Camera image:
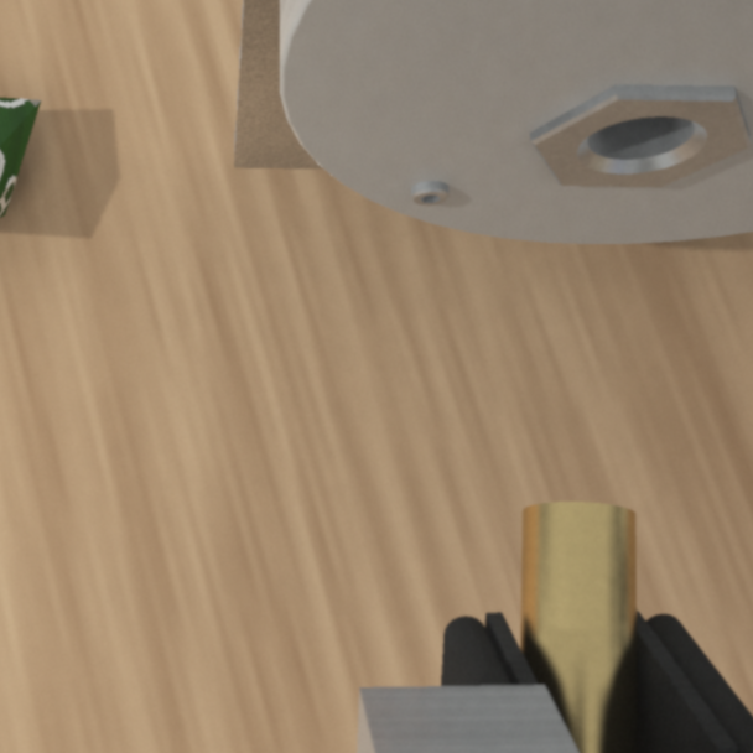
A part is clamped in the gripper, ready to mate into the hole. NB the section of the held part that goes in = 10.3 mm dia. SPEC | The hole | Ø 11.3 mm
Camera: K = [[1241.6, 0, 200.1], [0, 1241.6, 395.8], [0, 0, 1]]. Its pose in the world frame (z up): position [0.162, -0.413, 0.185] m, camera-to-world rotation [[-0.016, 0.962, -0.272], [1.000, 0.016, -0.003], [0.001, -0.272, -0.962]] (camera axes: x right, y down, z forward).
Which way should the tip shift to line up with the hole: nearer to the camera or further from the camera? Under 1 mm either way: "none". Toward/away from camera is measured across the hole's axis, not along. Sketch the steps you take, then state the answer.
Tip at (578, 513), hole at (641, 146)
Gap along the axis ≈ 43.2 mm
Pushed straight in, it lands at (550, 104)
Its miss has a component of 54.4 px nearer to the camera
Scale that way ≈ 4.28 px/mm
Offset = 54.4 / 4.28 = 12.7 mm
=> Further

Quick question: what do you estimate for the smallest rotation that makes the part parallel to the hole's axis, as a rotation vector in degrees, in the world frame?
[0, 0, 4]

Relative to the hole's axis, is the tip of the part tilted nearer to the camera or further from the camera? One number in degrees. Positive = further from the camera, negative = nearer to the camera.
+1

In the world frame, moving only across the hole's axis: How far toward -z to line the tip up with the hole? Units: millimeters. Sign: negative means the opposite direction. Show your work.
Move to the right ≈ 8.9 mm, along [0.00, 0.94, 0.33]
Move further from the camera ≈ 12.7 mm, along [0.00, 0.33, -0.94]
z: 8.9 × 0.33 + 12.7 × -0.94 = -9.0 mm
=> +9.0

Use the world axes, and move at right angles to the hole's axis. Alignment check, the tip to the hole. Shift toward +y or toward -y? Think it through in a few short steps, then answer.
Move to the right ≈ 8.9 mm, along [0.00, 0.94, 0.33]
Move further from the camera ≈ 12.7 mm, along [0.00, 0.33, -0.94]
y: 8.9 × 0.94 + 12.7 × 0.33 = 12.6 mm
=> +y

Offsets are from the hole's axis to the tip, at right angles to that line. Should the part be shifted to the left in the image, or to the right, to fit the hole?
It should be shifted to the right.

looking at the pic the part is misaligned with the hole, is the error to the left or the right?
to the left

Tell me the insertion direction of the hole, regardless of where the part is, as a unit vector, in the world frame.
[-1.00, 0.00, 0.00]

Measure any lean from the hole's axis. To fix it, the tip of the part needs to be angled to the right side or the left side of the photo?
It needs to be angled to the left side.

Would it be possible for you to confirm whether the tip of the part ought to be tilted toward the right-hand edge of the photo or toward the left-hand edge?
It ought to be tilted toward the left-hand edge.

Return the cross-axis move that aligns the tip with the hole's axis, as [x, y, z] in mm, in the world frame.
[0.0, 12.5, -9.1]
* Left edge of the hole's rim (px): (588, 153)
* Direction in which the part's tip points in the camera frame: [0.09, -0.96, 0.27]
